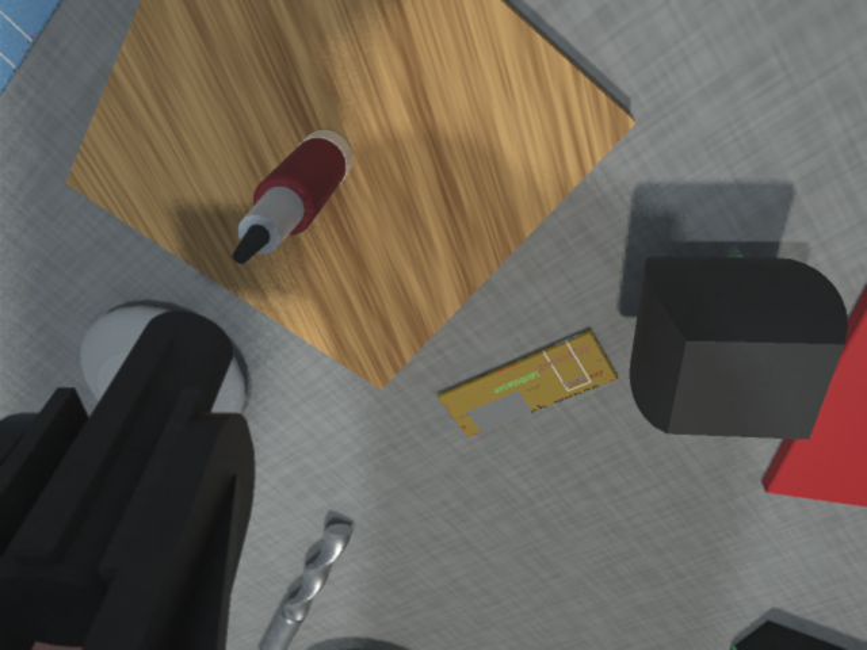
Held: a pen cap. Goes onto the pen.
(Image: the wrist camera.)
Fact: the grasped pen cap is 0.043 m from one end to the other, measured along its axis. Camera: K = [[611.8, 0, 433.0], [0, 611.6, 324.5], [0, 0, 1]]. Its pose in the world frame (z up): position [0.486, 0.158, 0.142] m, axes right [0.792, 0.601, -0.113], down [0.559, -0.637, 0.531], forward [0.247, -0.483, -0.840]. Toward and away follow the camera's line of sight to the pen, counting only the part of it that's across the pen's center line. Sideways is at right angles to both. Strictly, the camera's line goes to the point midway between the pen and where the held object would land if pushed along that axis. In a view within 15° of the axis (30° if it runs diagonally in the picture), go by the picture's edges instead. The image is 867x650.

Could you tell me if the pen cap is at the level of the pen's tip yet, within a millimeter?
no
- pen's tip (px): (239, 257)
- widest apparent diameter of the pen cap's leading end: 92 px
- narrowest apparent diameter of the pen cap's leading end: 64 px

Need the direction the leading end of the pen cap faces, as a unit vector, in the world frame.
[-0.14, 0.00, -0.99]

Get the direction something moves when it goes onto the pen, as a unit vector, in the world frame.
[0.00, 0.00, -1.00]

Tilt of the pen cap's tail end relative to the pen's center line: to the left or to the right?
right

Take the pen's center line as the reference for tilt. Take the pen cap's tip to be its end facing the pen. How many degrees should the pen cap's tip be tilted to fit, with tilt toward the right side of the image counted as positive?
8°
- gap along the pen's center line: 27 mm
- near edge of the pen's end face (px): (243, 252)
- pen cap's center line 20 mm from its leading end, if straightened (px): (119, 432)
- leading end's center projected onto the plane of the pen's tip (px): (253, 265)

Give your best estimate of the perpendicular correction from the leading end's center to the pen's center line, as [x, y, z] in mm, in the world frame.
[-2.9, -0.2, 0.0]
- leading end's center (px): (189, 344)

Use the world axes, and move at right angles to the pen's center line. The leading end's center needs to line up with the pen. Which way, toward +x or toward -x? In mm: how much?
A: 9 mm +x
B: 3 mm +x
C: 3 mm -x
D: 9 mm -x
C
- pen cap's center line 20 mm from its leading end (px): (139, 442)
